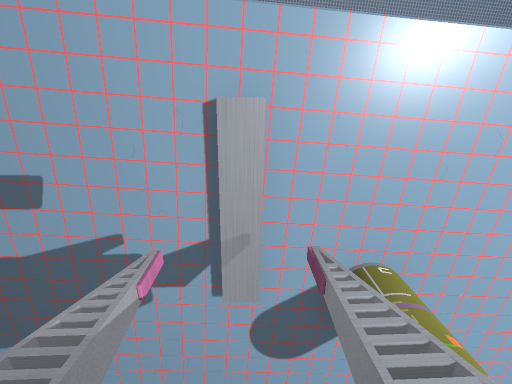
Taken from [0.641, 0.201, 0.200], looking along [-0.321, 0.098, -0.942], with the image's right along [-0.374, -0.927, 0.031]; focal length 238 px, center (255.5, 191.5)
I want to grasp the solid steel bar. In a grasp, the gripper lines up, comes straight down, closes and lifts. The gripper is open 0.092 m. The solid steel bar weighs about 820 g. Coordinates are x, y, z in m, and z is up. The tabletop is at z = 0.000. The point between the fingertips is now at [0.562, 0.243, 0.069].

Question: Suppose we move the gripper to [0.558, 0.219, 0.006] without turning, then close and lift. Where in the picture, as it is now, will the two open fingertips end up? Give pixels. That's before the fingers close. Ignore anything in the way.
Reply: [213, 208] and [317, 206]

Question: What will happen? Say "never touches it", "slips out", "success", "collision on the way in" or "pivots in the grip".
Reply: success

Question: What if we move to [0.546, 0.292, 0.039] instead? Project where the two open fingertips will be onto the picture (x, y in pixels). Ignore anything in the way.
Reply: [131, 271] and [246, 267]

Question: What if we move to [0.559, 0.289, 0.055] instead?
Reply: [113, 270] and [243, 266]

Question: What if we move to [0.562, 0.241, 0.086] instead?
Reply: [156, 272] and [316, 267]

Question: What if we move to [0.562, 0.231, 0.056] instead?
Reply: [185, 239] and [319, 235]

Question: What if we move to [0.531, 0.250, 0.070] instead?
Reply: [176, 296] and [311, 292]

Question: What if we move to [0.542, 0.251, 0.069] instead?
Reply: [167, 284] and [304, 280]

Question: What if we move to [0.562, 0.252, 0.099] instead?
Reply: [127, 296] and [302, 290]
